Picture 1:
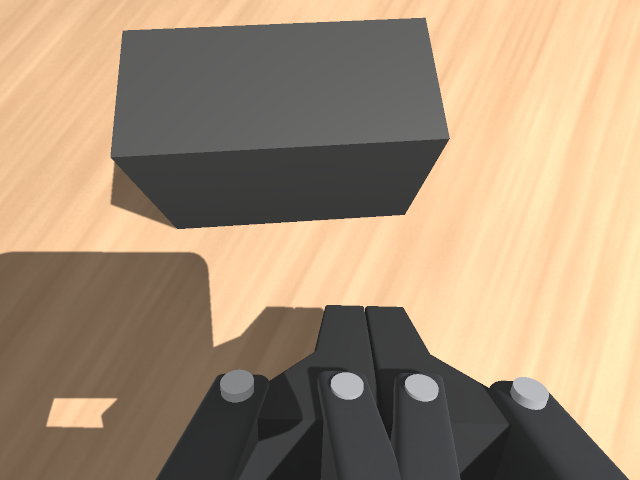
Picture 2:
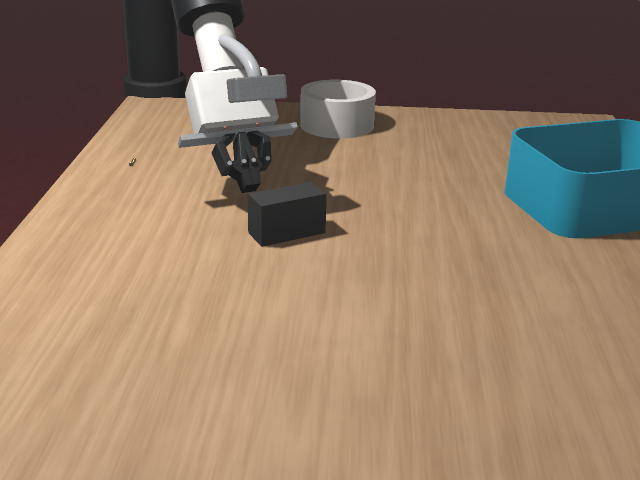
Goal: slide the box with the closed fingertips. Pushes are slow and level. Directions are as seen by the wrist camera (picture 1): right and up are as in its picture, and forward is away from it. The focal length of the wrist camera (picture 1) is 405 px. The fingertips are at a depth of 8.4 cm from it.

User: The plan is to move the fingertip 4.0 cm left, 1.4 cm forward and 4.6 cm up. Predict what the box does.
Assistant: It slides, and turns clockwise by about 30° (seen from above).
